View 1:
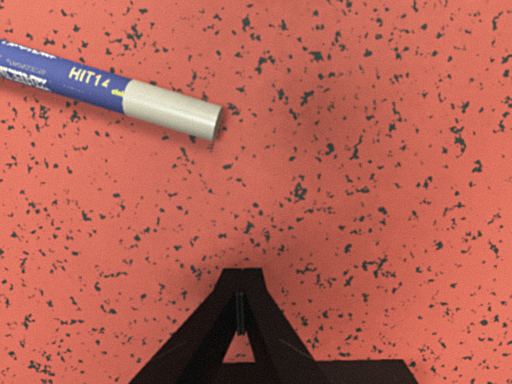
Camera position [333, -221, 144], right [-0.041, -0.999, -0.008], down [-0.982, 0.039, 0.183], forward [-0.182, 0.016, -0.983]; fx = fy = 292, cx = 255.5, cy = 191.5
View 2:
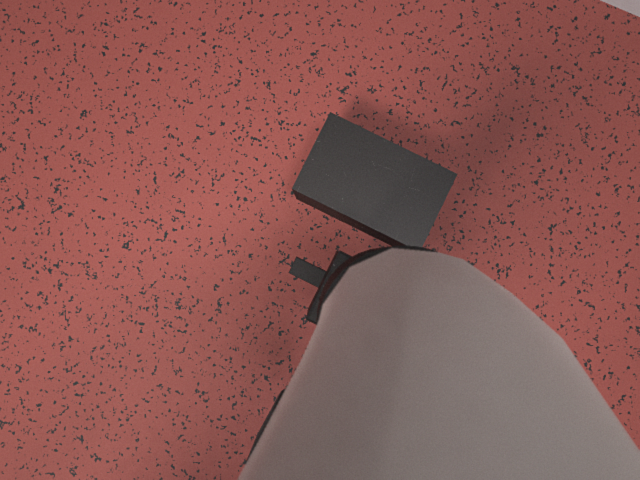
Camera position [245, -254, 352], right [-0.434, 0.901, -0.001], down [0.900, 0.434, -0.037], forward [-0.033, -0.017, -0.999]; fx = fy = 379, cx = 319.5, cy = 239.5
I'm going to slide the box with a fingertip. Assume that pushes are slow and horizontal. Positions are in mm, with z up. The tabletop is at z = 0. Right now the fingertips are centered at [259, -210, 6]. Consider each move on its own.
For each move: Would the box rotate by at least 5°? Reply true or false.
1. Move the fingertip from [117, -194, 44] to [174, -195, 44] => true
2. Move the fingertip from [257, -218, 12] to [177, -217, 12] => true
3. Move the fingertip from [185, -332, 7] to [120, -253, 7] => true
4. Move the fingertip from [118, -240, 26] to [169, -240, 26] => false
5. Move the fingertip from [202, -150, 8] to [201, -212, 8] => true
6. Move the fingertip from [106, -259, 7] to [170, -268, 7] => true
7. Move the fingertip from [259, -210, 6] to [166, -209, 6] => true
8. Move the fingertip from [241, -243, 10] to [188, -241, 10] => false
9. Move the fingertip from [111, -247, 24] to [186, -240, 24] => false
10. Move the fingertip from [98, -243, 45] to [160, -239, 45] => false
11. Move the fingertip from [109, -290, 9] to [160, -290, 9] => true
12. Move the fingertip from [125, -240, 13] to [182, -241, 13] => false
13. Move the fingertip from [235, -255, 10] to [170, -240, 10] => false
